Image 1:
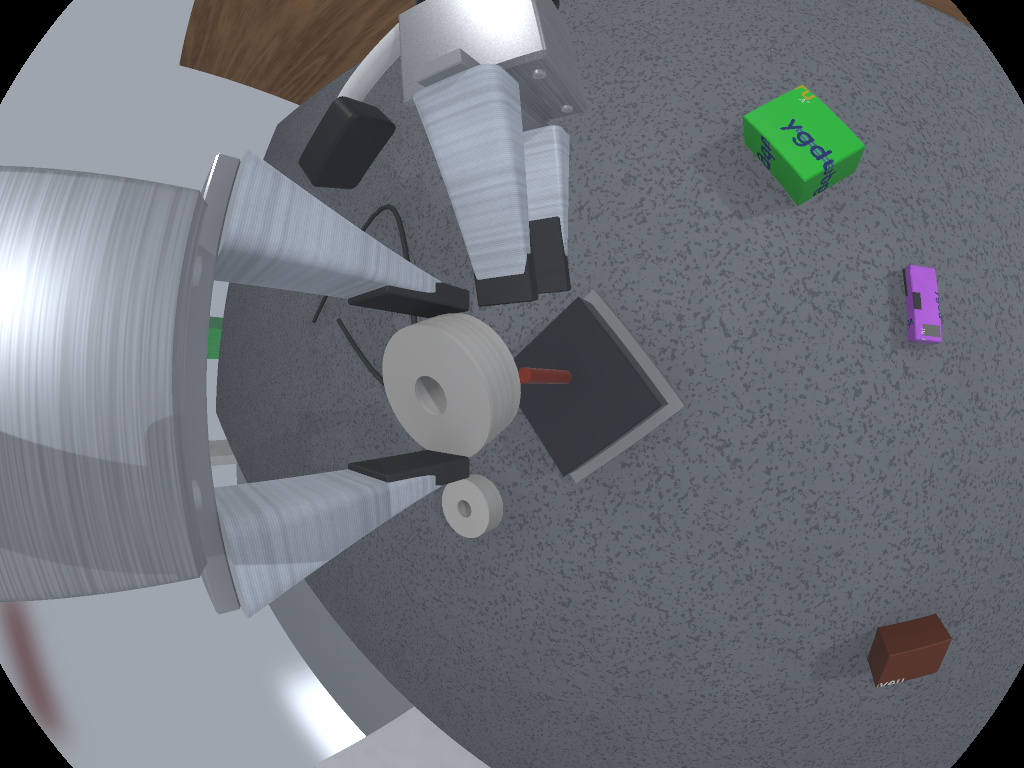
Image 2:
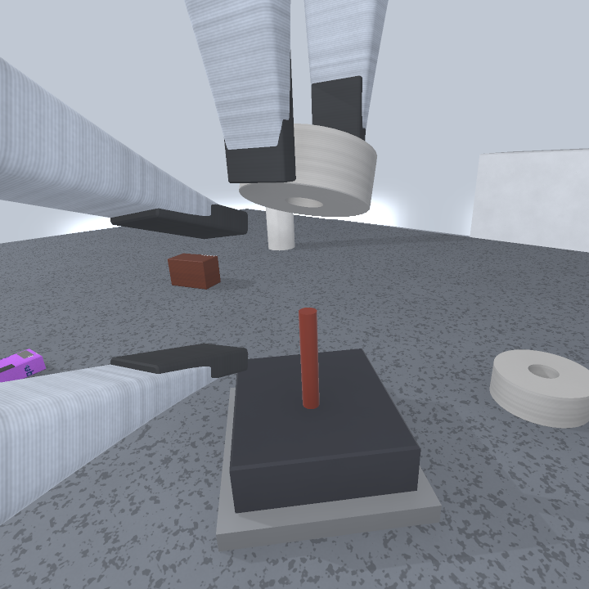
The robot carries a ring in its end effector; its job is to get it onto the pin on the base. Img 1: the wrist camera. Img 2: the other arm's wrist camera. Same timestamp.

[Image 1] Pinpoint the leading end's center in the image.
(463, 376)
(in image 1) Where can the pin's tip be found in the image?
(524, 375)
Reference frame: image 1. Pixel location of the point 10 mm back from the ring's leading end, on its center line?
(444, 387)
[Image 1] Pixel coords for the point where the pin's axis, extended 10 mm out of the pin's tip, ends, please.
(511, 374)
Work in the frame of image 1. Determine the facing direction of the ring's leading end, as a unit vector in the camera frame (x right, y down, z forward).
[0.51, -0.36, 0.78]
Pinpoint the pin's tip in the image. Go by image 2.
(307, 311)
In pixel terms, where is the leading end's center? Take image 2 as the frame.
(303, 202)
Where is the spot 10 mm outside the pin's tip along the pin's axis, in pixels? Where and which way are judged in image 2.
(306, 286)
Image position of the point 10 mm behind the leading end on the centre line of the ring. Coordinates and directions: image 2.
(307, 173)
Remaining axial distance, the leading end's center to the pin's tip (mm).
40.1 mm
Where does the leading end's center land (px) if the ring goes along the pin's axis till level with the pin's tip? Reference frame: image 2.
(307, 309)
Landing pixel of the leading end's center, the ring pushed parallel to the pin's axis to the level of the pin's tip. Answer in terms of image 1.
(525, 378)
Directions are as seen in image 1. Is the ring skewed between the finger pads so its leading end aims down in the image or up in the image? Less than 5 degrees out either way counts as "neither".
Up
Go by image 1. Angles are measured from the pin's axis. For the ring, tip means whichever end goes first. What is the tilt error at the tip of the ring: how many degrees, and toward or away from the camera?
2° away from the camera
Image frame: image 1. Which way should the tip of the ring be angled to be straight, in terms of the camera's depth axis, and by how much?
Toward the camera, 2°
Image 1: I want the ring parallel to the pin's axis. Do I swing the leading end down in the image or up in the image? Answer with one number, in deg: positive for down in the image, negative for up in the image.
21
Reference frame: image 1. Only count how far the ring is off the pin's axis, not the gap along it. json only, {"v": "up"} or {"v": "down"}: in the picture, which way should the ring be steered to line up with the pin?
{"v": "up"}
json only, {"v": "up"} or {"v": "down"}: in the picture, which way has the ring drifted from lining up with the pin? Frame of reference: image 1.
{"v": "down"}
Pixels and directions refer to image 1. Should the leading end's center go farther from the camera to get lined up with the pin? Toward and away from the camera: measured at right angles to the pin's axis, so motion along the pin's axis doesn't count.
Yes
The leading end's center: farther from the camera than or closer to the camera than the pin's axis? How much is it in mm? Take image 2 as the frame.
1.5 mm farther
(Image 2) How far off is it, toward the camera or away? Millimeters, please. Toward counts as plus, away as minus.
-1.5 mm
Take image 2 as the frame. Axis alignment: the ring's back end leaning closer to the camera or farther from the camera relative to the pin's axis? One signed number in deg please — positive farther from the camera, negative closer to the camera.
19
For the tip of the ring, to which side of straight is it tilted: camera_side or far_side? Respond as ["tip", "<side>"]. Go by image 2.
["tip", "camera_side"]
